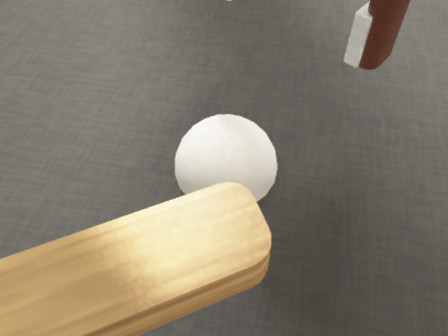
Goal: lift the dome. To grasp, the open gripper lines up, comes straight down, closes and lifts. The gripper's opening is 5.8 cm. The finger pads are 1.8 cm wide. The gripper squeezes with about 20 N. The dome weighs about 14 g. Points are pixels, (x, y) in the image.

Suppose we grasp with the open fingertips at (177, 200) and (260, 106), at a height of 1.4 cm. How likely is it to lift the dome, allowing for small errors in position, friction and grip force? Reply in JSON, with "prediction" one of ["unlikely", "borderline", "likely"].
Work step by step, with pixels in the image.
Way in: clear.
The fingers overlap it by 0.8 cm from their tips.
They meet a corner or a slope.
That's too steep for friction to hold.
Answer: {"prediction": "unlikely"}
